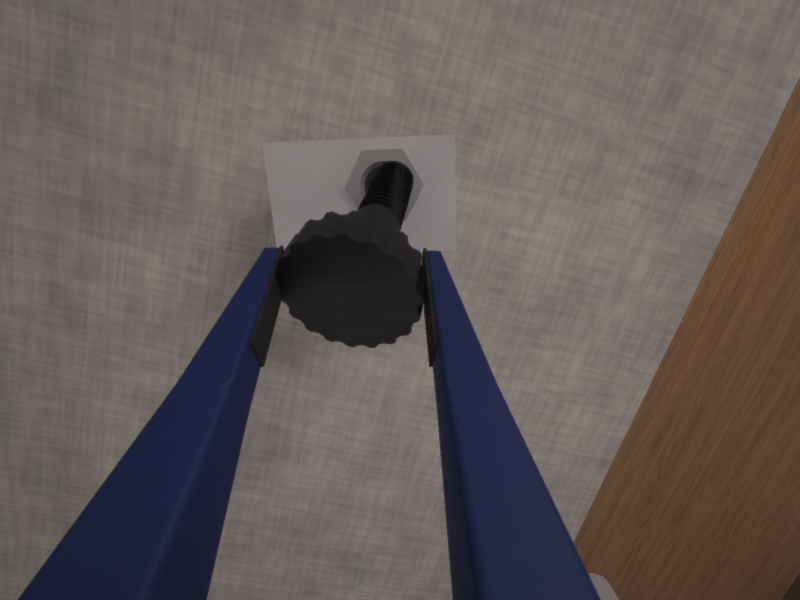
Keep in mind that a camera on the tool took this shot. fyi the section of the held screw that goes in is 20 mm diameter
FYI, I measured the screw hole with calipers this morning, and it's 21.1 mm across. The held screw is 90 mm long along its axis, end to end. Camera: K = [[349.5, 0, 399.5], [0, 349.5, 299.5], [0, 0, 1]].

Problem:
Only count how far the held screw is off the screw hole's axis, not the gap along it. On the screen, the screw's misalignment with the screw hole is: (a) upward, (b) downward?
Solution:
(a) upward
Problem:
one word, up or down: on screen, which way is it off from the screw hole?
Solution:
up
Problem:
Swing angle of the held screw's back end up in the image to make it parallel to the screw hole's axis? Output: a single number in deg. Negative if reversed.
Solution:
28
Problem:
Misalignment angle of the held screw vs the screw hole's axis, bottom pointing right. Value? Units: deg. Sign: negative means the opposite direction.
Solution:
11
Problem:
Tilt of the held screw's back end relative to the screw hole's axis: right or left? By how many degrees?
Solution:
11 degrees left
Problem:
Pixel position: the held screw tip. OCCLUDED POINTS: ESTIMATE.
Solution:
[395, 179]
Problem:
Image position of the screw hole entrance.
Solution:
[384, 186]
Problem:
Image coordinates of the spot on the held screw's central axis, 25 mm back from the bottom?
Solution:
[385, 202]
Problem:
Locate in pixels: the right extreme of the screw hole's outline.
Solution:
[404, 186]
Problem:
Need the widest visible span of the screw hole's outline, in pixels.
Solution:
42
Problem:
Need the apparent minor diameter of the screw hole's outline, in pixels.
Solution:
40
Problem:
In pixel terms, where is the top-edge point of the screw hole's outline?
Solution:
[384, 165]
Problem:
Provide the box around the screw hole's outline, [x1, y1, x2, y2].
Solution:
[364, 165, 404, 207]
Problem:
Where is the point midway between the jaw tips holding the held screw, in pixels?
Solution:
[354, 259]
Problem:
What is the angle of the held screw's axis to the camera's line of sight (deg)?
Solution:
25
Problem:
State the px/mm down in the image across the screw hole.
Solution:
2.0
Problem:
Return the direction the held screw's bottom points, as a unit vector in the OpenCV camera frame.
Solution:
[0.16, -0.67, 0.73]
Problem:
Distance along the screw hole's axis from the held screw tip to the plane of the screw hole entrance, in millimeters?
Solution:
Unclear when looking along the axis: about 0 to 15 mm. A look from the side would settle it.
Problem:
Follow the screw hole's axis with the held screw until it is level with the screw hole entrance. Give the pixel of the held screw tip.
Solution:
[394, 180]
